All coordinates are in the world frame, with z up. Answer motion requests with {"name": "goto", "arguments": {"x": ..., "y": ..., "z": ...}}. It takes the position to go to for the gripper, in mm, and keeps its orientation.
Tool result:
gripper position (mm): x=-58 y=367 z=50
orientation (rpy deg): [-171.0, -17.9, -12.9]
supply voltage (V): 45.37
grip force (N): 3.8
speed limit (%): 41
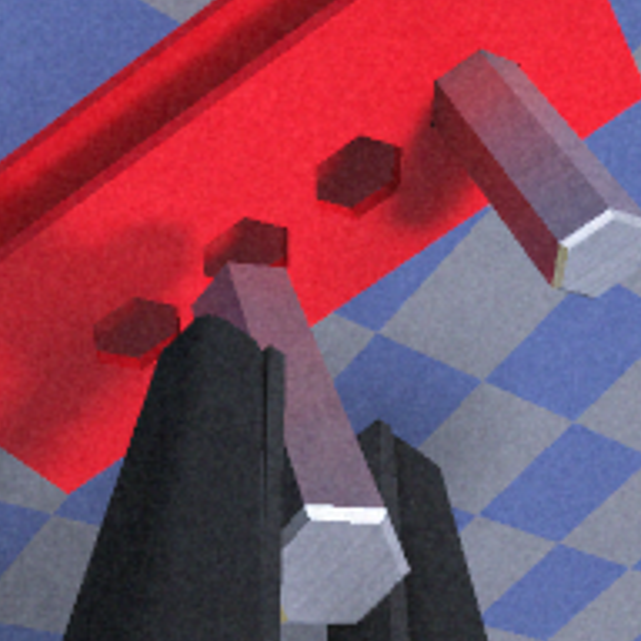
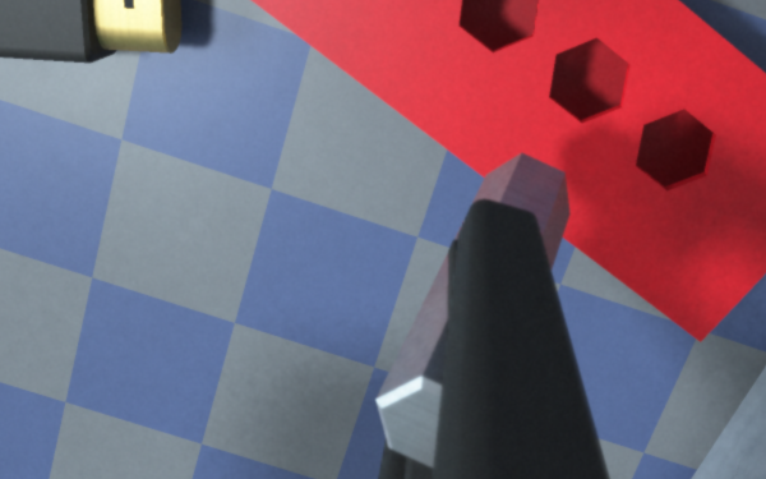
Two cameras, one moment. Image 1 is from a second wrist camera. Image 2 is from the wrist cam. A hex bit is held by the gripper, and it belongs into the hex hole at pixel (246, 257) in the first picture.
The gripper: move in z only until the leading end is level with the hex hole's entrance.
{"name": "goto", "arguments": {"x": -58, "y": 367, "z": 32}}
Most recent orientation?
[-171.0, -17.9, -12.9]
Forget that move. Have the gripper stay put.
{"name": "goto", "arguments": {"x": -58, "y": 367, "z": 50}}
